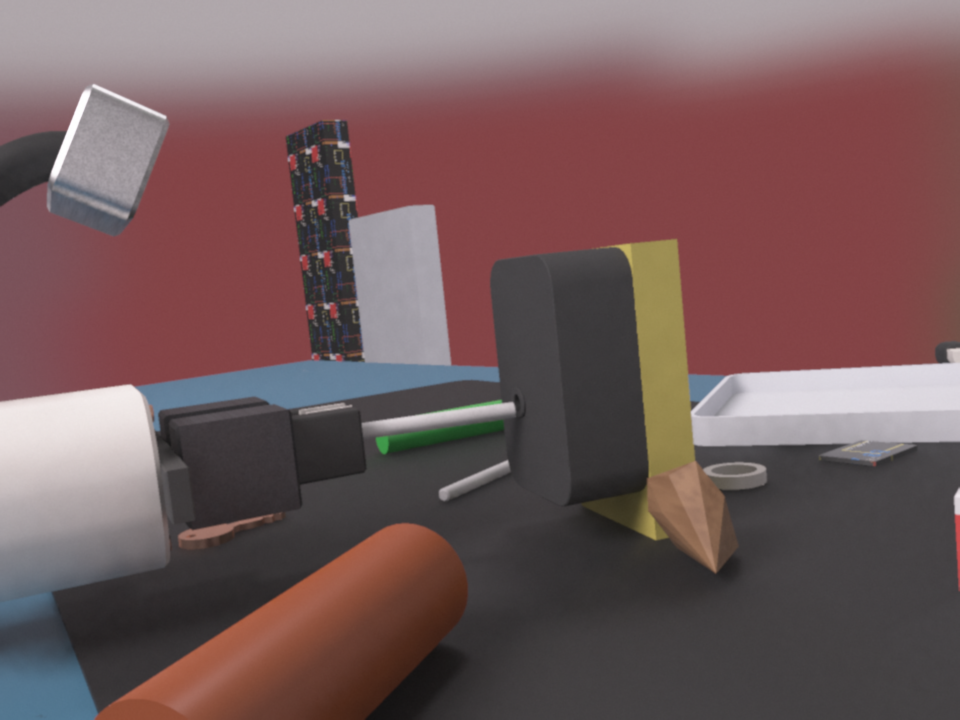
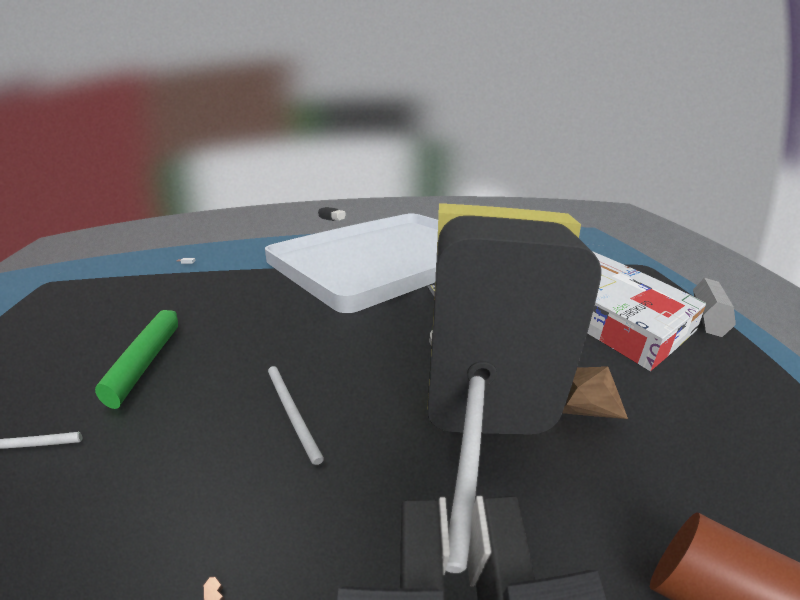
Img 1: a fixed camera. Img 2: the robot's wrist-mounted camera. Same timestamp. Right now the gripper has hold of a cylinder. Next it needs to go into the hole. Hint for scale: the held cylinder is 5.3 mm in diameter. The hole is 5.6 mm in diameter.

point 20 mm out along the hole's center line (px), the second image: [486, 414]
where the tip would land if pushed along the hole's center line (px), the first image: [516, 409]
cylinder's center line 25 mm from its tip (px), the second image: [472, 432]
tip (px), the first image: [515, 409]
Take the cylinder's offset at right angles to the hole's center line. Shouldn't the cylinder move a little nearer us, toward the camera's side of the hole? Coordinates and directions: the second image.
Yes
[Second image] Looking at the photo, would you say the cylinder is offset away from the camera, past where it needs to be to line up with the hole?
Yes
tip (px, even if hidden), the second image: [477, 381]
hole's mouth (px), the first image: [517, 402]
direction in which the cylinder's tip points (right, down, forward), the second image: [0.22, -0.44, 0.87]
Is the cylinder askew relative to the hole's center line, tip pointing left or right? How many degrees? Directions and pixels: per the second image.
6° right
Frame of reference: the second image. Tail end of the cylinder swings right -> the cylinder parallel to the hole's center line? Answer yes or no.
yes
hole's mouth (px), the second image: [482, 375]
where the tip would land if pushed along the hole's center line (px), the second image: [477, 380]
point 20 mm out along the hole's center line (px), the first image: [460, 411]
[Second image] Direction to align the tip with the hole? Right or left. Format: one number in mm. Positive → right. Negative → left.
1.9
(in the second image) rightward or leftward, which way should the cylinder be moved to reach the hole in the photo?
rightward
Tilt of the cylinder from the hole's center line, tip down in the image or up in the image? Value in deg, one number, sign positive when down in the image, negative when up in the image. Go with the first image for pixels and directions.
1
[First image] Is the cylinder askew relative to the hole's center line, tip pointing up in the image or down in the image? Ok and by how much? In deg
1° down
